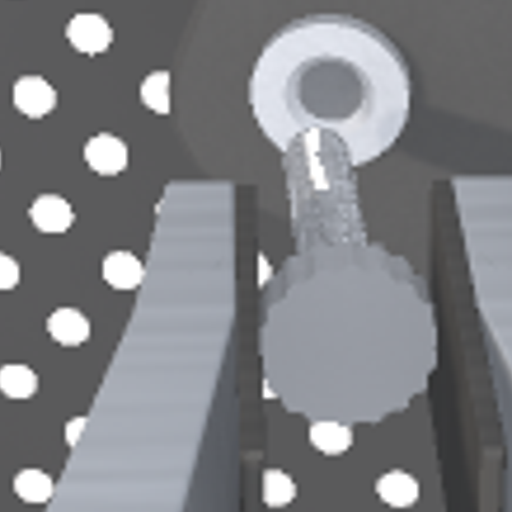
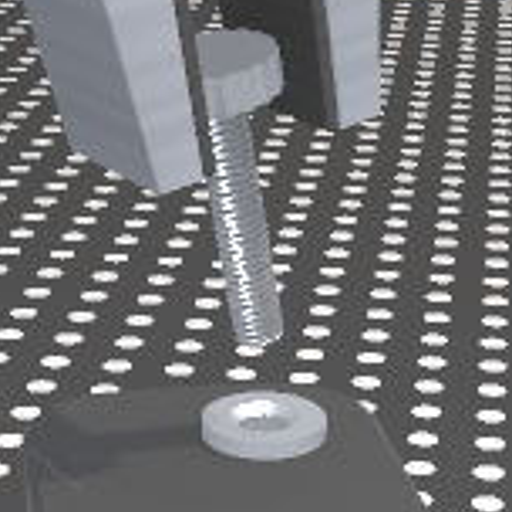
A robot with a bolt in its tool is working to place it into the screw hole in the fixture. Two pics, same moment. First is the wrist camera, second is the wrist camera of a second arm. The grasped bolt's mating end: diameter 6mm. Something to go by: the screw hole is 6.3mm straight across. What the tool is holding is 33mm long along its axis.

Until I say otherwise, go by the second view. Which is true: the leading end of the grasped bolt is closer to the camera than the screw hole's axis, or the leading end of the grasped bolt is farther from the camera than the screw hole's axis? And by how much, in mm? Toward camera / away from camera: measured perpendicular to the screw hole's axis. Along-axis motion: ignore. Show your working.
The second view: tip at (259, 335), screw hole at (264, 416)
The first view: tip at (316, 154), screw hole at (329, 96)
Let g be the gap along the axis, d the offset away from the second view's camera, and s the offset to the right in the second view
s ≈ -0.6 mm
In the second view it looks 9.3 mm out along the axis: 0.91 g + 0.4 d = 9.3
In the first view it looks 5.3 mm out along the axis: 0.45 g + 0.84 d - 0.3 s = 5.3
Solving: g = 9.9 mm, d = 0.8 mm
Answer: farther, 0.8 mm

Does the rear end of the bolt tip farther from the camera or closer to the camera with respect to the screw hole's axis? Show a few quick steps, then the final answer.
If it were straight, the bolt would be seen about 69° from end-on
It's seen about 63° from end-on
Its rear end leans 69 - 63 = 6° closer to the camera, so its tip points farther from the camera
Answer: closer

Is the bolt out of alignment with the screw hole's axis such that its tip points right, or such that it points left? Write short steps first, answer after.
Tip at (259, 335)
30 mm back along its center line: (215, 80)
If it were straight, that would be at (260, 67)
The difference has a component of 45.0 px left
At about 9.36 px/mm, that's 45.0 / 9.36 = 4.8 mm
Its rear end leans asin(4.8 / 30) = 9° that way, so its tip points right
Answer: right
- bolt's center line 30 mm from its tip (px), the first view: (345, 329)
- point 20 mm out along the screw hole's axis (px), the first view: (302, 197)
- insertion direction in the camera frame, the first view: [0.17, -0.40, 0.90]
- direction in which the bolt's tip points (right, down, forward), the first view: [-0.03, -0.40, 0.92]
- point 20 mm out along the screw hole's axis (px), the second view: (264, 252)
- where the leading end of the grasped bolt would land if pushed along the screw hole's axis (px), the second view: (259, 413)
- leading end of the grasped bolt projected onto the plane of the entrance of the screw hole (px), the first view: (329, 106)
